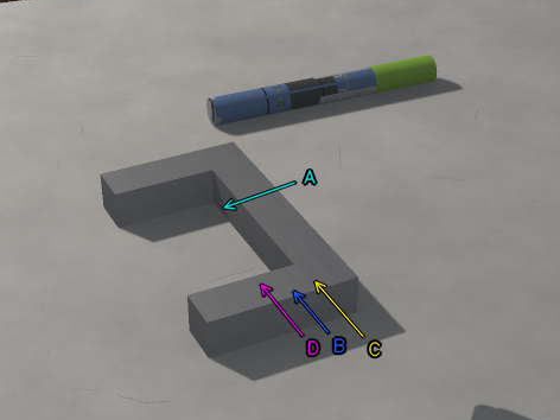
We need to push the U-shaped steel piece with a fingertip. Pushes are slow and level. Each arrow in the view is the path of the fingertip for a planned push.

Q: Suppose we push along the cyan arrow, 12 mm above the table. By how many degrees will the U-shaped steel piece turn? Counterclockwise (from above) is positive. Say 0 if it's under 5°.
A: 18

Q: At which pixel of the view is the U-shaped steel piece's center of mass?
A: (241, 234)

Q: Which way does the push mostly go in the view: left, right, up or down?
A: left

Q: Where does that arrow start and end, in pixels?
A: From (294, 182) to (224, 207)
